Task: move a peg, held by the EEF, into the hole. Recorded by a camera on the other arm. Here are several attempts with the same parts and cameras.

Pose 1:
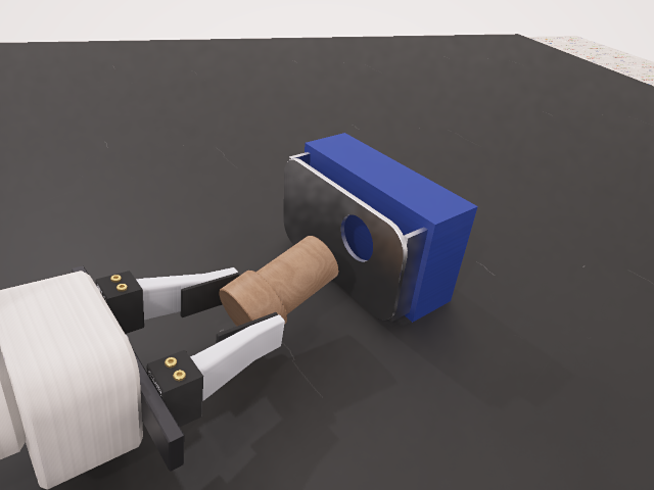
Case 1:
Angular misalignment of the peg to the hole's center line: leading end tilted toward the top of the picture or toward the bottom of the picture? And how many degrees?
Up, 13°
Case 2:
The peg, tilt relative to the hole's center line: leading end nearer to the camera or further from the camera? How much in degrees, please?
Nearer, 4°
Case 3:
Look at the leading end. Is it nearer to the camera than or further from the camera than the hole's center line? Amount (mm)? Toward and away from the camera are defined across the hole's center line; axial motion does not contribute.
Further, 2 mm
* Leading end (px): [321, 256]
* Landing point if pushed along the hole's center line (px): [356, 242]

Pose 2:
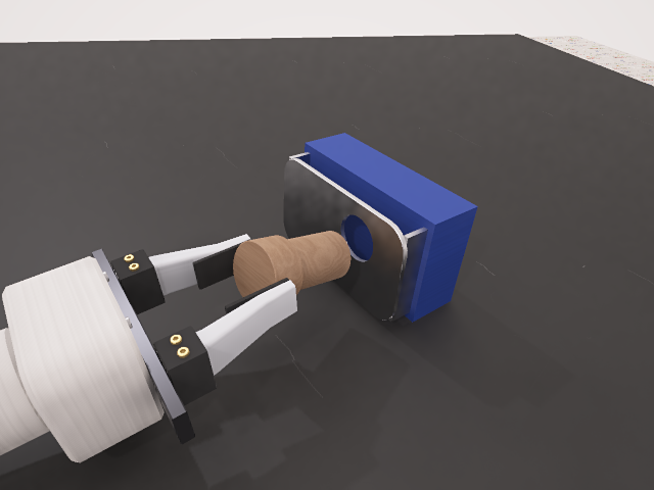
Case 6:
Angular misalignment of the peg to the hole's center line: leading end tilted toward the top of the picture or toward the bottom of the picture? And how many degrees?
Down, 6°
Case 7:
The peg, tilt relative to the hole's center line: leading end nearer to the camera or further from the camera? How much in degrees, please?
Further, 14°
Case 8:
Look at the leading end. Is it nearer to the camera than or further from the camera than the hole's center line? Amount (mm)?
Further, 5 mm
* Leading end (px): [332, 254]
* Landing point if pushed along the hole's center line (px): [354, 245]

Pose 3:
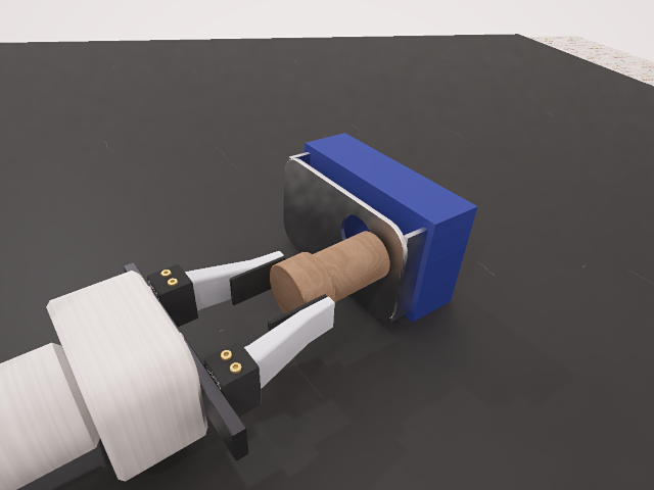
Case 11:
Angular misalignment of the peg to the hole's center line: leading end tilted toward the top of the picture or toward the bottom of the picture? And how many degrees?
Up, 2°
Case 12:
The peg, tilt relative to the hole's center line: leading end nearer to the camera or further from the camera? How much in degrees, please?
Nearer, 2°
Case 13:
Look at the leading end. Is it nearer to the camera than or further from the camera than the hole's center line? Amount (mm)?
Nearer, 12 mm
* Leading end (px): [372, 254]
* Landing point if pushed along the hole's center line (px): [375, 253]
